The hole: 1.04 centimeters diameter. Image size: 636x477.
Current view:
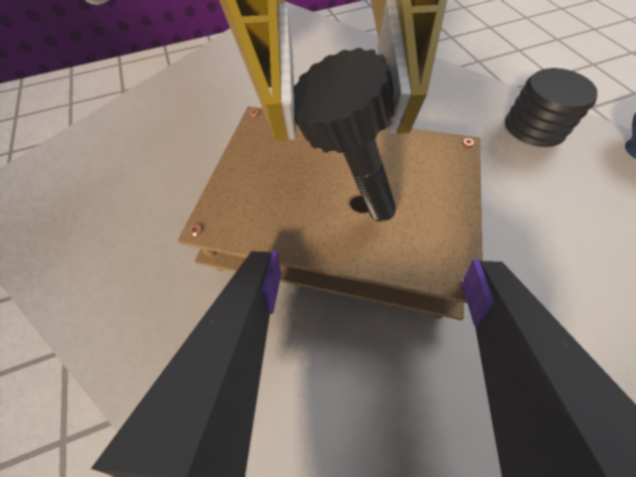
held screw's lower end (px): (382, 211)
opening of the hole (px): (362, 201)
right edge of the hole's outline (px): (375, 203)
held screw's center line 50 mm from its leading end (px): (342, 103)
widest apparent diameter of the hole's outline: 26 px
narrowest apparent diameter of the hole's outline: 21 px
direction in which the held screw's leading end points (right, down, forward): [0.36, 0.45, 0.82]
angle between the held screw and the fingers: 76 degrees
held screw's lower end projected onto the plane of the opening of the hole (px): (380, 220)
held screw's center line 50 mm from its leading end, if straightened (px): (414, 87)

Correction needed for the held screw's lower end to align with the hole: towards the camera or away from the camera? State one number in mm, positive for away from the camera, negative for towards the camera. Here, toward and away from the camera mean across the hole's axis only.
7.6

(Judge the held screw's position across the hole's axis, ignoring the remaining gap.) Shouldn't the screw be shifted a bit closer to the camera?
No

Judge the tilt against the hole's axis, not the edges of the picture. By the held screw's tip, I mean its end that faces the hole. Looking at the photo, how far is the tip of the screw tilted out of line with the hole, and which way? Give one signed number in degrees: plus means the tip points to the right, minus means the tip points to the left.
18°

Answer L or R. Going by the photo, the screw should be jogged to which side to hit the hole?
L

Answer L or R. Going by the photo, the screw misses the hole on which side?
R

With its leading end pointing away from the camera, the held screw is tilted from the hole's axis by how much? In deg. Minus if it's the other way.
6
